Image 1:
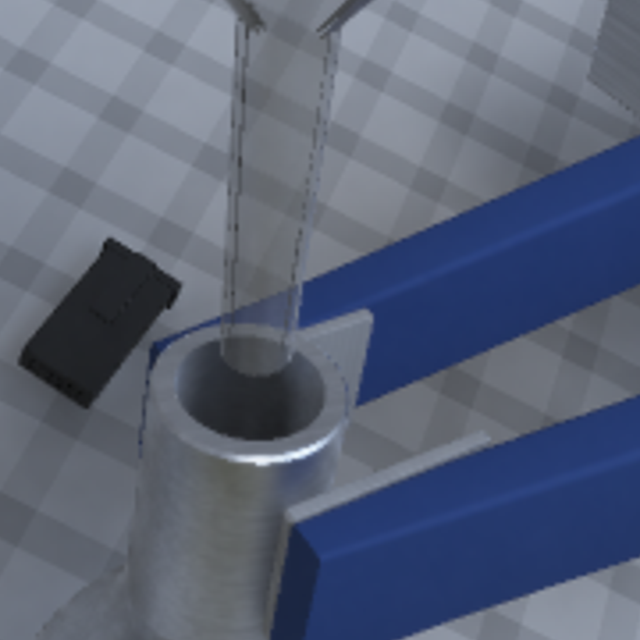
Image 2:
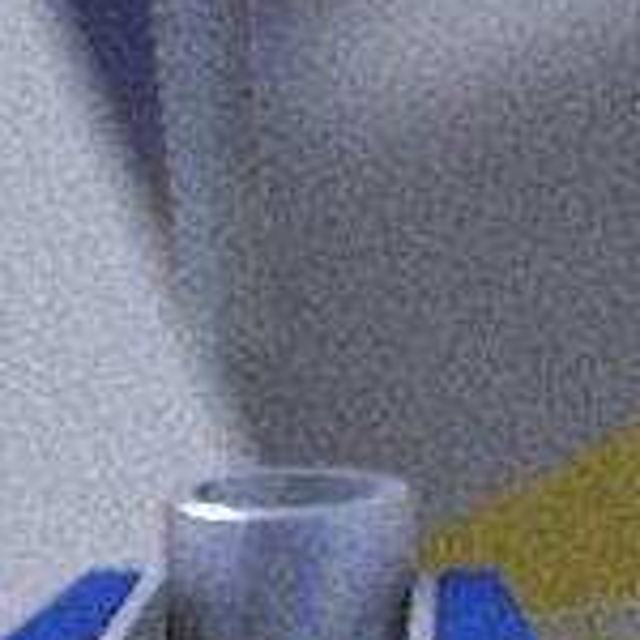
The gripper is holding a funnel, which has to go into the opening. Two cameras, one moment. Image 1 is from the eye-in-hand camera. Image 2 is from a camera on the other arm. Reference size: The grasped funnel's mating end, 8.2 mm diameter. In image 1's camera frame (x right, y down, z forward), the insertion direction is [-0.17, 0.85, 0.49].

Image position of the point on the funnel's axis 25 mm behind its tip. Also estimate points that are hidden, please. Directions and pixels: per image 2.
[206, 31]
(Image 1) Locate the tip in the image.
[256, 348]
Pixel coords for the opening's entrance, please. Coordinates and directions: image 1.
[250, 386]
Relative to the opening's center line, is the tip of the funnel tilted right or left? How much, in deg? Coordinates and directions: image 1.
Right, 3°
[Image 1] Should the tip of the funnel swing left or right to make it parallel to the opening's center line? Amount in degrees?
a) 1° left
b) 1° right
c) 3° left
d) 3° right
c
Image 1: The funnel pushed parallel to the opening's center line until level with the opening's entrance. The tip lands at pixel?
[243, 429]
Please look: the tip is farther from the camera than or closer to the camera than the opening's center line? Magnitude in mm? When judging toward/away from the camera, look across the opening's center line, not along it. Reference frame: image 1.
Closer, 6.0 mm
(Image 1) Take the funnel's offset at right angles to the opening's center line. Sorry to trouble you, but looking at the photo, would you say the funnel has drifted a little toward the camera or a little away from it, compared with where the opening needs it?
toward
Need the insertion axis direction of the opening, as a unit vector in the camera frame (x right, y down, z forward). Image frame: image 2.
[0.00, 0.97, 0.23]
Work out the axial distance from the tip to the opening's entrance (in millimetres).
10.0 mm
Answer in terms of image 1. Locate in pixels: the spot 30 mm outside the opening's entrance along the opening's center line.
[293, 129]
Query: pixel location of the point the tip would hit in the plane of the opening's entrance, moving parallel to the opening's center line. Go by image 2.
[233, 480]
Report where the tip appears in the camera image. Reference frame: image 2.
[230, 356]
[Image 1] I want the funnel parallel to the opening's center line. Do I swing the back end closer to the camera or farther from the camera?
Farther
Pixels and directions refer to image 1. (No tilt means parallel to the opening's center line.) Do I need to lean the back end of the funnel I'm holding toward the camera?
No.
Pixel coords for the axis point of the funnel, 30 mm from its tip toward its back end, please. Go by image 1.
[283, 84]
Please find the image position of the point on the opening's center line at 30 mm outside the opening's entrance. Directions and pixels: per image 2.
[280, 94]
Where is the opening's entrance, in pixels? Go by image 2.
[289, 489]
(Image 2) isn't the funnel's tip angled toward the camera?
yes
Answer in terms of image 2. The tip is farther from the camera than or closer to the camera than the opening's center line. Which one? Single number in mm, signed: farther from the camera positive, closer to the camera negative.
4.2
